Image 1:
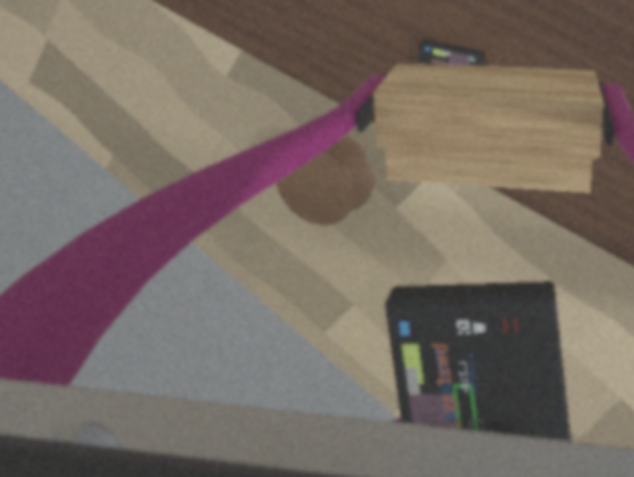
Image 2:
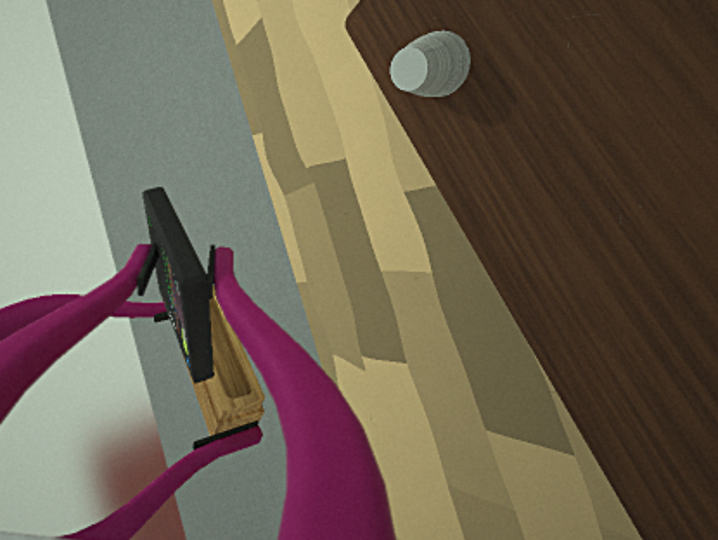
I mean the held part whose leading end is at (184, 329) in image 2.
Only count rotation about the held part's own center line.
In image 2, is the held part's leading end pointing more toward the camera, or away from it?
Away
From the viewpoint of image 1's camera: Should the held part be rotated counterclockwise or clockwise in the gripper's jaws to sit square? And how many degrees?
24 deg counterclockwise
